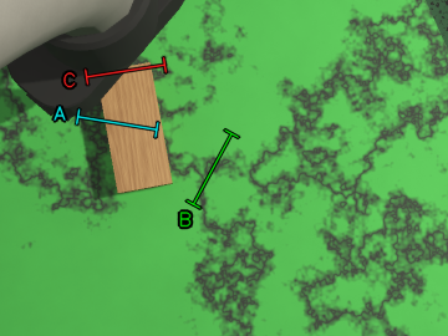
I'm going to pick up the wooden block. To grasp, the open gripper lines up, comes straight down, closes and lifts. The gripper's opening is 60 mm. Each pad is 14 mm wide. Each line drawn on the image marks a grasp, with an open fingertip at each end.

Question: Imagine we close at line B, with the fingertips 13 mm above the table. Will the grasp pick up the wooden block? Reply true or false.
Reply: false
